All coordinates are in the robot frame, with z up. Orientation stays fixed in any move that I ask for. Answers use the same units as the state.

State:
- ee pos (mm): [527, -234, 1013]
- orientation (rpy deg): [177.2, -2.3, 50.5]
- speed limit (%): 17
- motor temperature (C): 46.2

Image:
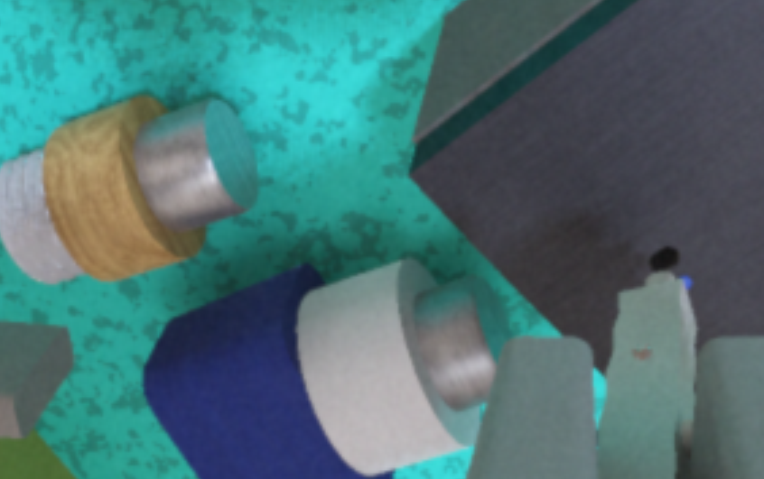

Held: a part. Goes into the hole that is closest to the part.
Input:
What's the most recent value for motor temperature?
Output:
46.2 C
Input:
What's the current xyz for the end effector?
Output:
[527, -234, 1013]
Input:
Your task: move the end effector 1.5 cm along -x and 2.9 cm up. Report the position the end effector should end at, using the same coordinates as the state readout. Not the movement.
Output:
[512, -234, 1042]
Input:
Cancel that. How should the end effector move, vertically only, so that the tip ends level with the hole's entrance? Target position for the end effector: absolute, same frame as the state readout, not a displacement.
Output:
[527, -234, 1004]
